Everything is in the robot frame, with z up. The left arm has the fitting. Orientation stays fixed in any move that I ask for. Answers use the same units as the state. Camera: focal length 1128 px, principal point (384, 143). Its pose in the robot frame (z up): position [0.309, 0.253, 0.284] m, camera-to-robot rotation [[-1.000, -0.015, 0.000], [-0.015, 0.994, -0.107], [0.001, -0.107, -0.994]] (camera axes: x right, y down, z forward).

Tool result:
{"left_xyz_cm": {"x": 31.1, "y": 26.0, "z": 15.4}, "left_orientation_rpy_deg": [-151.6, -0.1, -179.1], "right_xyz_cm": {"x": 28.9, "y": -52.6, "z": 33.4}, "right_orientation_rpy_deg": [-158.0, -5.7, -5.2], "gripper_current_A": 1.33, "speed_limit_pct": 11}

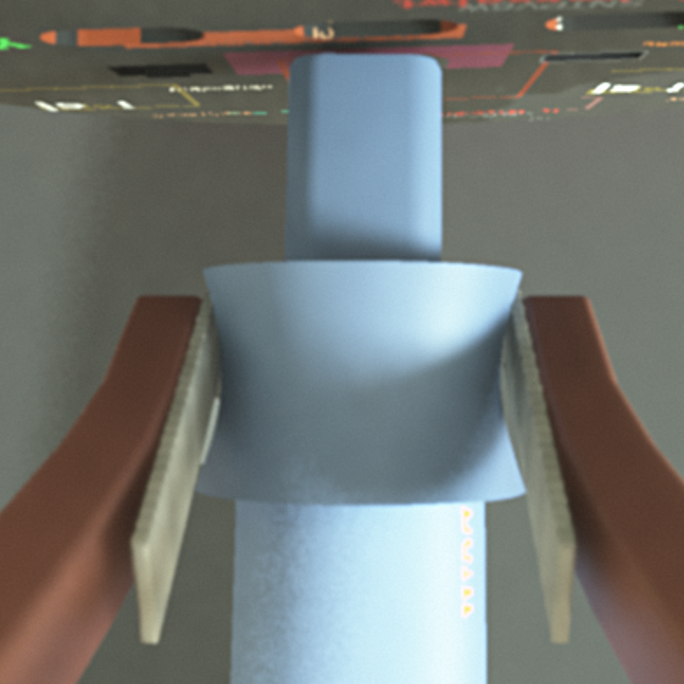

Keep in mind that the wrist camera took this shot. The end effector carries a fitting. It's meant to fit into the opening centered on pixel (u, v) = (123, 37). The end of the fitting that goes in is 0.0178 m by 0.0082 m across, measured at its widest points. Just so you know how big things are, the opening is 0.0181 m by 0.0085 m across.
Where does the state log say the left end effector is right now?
{"x": 31.1, "y": 26.0, "z": 15.4}
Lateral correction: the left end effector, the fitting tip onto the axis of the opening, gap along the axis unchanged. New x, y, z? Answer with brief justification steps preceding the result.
Now at {"x": 31.1, "y": 26.0, "z": 15.4}
Move by {"x": 2.6, "y": 0.1, "z": 0.9}
x: 31.1 + 2.6 = 33.7
y: 26.0 + 0.1 = 26.1
z: 15.4 + 0.9 = 16.3
=> {"x": 33.7, "y": 26.1, "z": 16.3}
